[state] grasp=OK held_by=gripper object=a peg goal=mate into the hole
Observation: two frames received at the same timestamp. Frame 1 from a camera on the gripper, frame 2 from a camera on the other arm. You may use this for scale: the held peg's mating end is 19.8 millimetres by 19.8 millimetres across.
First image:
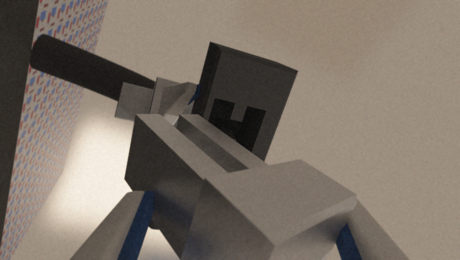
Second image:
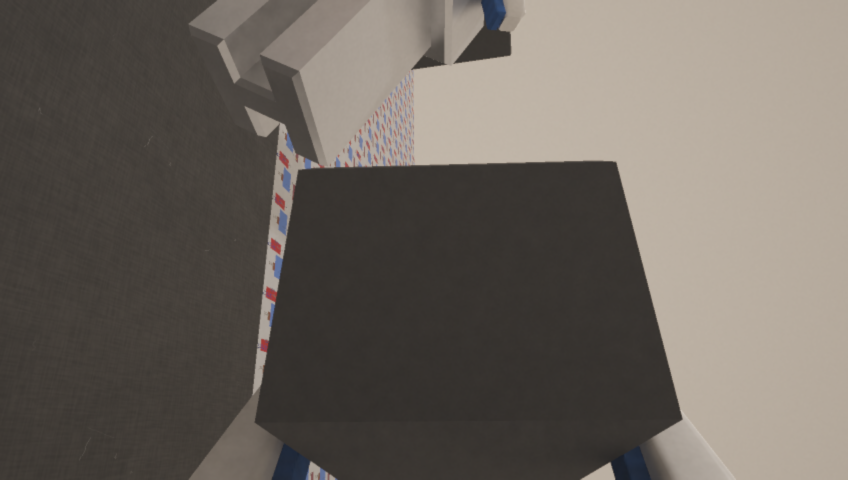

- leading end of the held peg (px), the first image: (161, 143)
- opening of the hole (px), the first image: (233, 129)
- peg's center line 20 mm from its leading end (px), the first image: (199, 181)
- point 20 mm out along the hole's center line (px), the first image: (245, 151)
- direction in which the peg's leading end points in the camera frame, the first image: [-0.63, -0.44, 0.64]
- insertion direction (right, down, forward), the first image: [-0.18, -0.37, 0.91]
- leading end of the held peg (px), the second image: (259, 104)
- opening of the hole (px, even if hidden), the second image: (438, 233)
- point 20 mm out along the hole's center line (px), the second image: (436, 120)
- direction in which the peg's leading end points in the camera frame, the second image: [-0.51, 0.75, -0.42]
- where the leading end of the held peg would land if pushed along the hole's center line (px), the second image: (228, 231)
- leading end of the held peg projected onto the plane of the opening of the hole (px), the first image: (164, 118)

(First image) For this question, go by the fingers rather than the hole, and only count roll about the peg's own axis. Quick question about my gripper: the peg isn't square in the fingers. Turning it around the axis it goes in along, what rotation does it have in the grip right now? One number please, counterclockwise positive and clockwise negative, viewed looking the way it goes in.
-22°

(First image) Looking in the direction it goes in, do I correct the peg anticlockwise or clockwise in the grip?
anticlockwise

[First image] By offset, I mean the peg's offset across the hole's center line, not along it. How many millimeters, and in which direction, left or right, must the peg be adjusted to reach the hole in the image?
24.5 mm, right

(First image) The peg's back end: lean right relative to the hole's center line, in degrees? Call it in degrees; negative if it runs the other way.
26

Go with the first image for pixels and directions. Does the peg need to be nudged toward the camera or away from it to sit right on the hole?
Away from it

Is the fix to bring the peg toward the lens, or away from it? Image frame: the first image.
Away from the lens, 10.9 mm.

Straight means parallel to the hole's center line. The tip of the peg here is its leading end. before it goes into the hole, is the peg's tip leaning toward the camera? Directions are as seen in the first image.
yes

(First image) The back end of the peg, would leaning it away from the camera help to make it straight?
No
